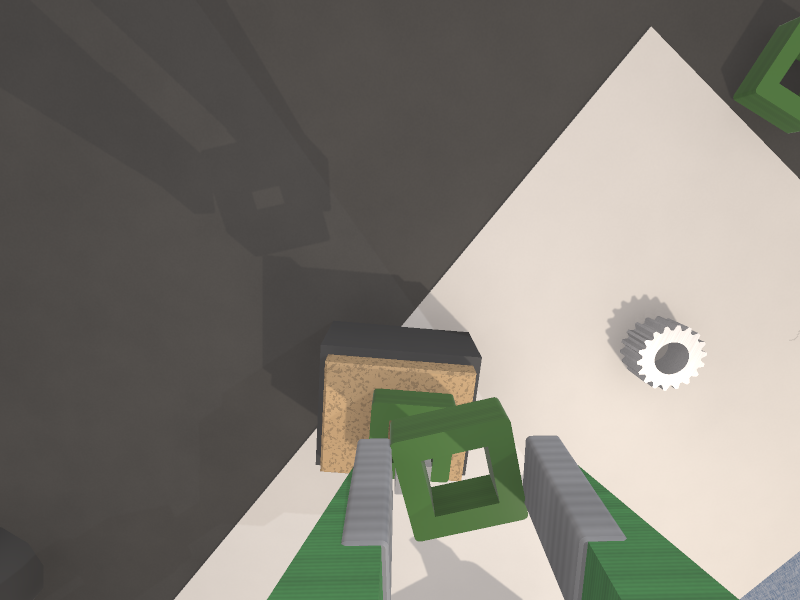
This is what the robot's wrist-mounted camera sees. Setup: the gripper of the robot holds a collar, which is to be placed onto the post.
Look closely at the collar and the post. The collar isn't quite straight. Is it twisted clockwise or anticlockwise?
anticlockwise

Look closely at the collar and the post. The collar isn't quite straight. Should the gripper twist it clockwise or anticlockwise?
clockwise

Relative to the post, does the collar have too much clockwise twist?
No.

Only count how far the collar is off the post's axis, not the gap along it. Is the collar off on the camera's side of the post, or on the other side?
the camera's side

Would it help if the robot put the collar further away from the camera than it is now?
Yes

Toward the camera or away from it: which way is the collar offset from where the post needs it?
Toward

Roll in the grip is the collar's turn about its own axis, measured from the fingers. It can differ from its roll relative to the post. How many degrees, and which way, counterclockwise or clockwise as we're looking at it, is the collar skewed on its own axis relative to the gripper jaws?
12.3 degrees counterclockwise

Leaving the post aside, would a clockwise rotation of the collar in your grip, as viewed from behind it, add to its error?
No

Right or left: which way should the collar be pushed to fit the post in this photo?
It should be pushed to the left.
